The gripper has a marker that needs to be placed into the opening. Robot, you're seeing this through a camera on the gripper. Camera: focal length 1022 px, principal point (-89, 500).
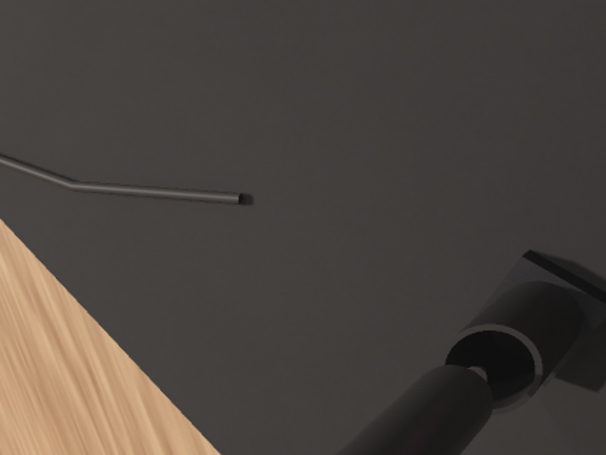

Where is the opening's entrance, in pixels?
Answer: (488, 370)
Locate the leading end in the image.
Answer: (481, 369)
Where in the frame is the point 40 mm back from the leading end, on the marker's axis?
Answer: (421, 432)
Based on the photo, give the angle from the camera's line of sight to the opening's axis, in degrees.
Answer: 20°
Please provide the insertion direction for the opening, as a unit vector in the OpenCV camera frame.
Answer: [0.64, -0.36, 0.68]
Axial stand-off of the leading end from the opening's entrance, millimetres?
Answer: 2 mm
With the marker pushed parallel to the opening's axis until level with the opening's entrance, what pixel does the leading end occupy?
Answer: (483, 367)
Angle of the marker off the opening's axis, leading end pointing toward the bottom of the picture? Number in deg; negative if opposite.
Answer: 0
